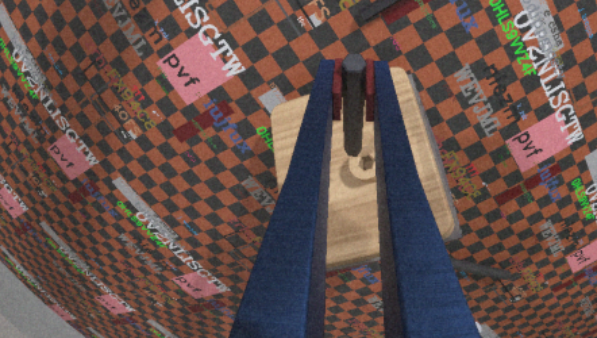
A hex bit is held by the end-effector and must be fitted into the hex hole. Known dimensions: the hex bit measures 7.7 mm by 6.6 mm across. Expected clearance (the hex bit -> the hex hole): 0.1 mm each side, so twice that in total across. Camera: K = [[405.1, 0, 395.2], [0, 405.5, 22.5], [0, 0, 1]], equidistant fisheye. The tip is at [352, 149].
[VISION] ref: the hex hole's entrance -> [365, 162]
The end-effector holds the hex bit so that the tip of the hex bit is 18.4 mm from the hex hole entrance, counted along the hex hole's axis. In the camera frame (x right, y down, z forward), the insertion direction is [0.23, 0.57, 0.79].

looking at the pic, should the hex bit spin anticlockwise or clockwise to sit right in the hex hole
anticlockwise

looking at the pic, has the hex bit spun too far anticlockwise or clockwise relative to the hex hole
clockwise

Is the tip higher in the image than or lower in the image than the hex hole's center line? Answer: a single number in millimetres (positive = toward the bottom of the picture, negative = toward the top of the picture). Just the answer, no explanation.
-0.7

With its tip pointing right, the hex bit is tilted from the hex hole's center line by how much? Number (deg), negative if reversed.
-18

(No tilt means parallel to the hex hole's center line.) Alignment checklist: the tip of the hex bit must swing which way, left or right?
right

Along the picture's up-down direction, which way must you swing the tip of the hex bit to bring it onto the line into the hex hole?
Upward

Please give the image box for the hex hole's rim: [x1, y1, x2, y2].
[357, 155, 372, 169]

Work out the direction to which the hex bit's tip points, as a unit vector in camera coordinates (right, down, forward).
[-0.09, 0.64, 0.76]

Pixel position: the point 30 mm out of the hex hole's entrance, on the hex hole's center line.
[344, 143]

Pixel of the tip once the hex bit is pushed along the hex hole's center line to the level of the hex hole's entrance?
[365, 161]

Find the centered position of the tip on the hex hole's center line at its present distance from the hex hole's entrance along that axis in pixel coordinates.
[353, 151]
